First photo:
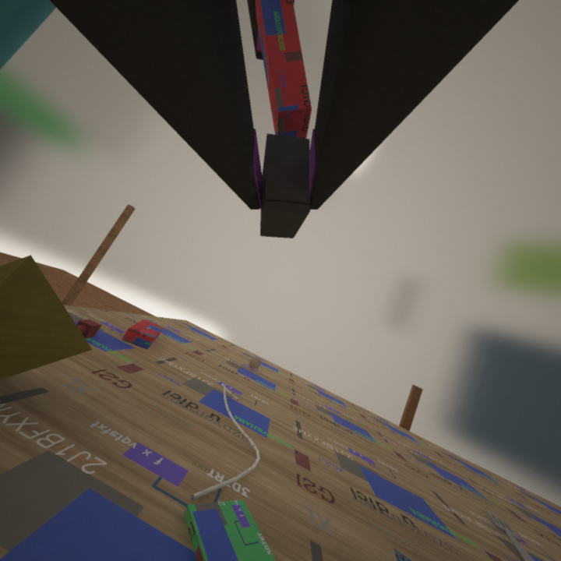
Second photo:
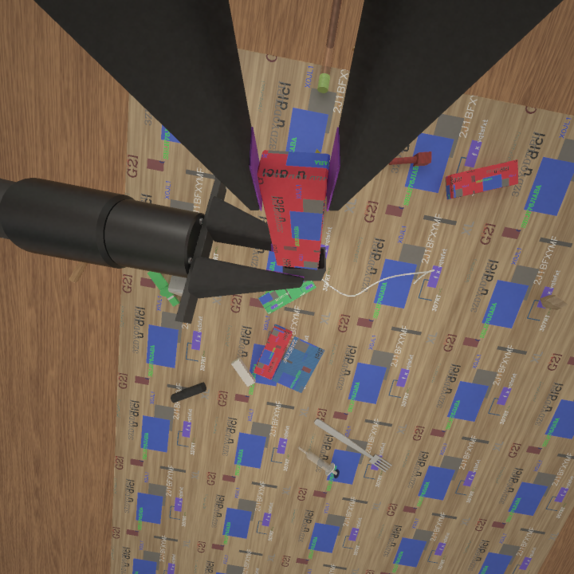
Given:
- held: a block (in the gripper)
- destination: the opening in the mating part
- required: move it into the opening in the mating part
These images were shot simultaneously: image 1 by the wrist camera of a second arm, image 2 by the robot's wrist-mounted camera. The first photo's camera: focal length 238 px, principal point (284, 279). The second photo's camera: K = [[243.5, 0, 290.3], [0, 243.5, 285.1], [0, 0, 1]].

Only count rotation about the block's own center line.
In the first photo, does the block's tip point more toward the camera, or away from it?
Toward

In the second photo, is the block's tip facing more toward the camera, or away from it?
Away

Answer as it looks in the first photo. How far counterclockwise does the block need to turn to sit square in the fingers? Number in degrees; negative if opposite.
-8
